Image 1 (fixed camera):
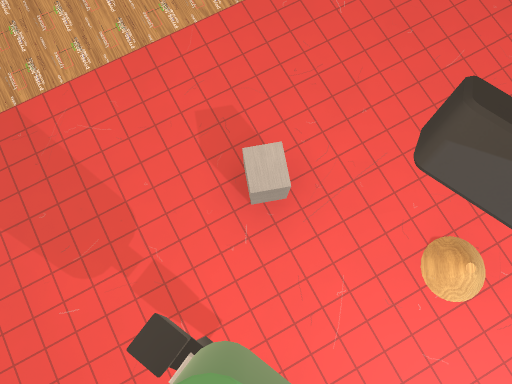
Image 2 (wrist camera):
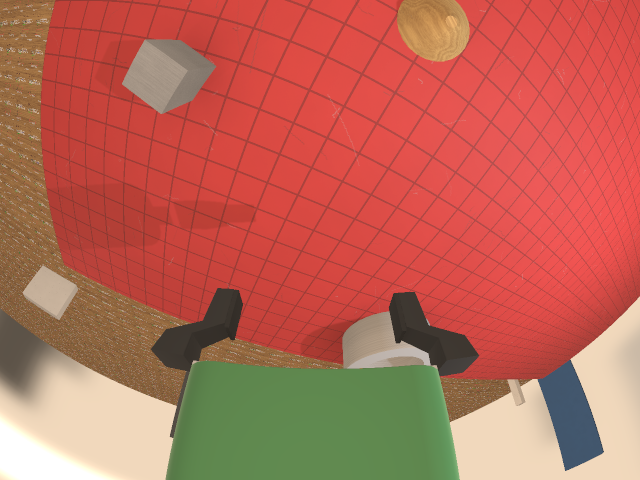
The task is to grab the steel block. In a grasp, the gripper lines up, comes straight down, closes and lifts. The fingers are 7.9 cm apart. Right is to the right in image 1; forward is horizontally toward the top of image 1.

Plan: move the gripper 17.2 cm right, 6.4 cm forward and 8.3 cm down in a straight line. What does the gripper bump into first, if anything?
The cone
